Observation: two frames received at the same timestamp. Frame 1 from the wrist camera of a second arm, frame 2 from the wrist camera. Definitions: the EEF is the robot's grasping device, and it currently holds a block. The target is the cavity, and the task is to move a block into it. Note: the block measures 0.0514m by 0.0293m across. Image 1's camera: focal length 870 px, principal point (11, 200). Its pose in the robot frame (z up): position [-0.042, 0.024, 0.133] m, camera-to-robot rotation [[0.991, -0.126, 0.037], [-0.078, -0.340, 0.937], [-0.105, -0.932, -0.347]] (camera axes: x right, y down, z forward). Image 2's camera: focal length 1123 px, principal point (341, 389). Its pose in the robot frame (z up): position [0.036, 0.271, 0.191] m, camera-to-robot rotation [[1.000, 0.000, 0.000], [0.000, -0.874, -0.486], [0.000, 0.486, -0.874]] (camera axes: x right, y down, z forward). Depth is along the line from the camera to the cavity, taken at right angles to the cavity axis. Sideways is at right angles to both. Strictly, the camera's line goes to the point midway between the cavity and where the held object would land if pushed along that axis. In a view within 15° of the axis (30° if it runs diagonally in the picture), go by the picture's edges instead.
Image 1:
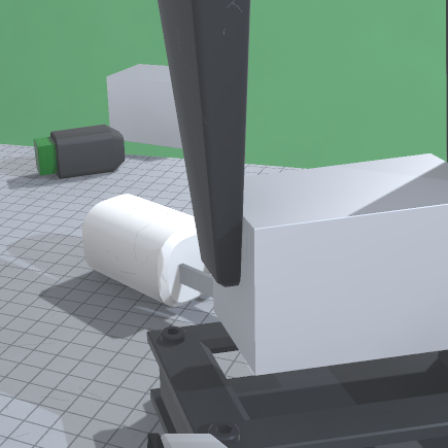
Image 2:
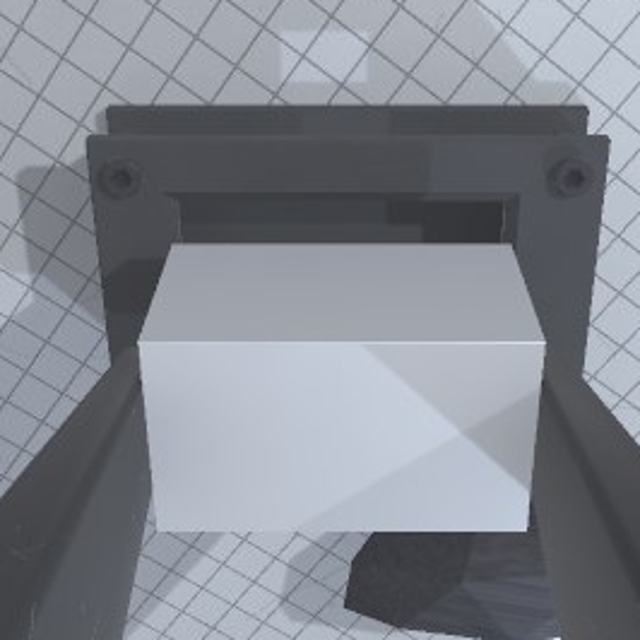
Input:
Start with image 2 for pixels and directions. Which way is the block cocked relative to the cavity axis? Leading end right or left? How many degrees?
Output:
0 degrees
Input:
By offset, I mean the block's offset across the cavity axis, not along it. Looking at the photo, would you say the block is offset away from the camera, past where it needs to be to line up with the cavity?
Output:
Yes
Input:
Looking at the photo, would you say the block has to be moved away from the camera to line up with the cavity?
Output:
No
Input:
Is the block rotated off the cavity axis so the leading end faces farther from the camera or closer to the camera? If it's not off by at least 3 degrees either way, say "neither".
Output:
neither
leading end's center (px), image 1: (345, 326)
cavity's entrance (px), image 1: (339, 361)
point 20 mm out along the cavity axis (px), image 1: (342, 283)
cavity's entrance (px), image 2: (341, 292)
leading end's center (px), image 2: (341, 331)
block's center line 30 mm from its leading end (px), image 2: (341, 429)
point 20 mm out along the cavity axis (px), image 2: (341, 347)
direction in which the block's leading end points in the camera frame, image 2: [0.00, -0.49, 0.87]
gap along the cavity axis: 10 mm
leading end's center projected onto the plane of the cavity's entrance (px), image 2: (341, 304)
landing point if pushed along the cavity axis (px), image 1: (343, 365)
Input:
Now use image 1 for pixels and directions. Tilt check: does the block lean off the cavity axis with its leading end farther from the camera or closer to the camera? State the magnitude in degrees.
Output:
0 degrees
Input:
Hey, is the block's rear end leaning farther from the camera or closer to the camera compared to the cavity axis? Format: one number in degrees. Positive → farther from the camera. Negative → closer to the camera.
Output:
0
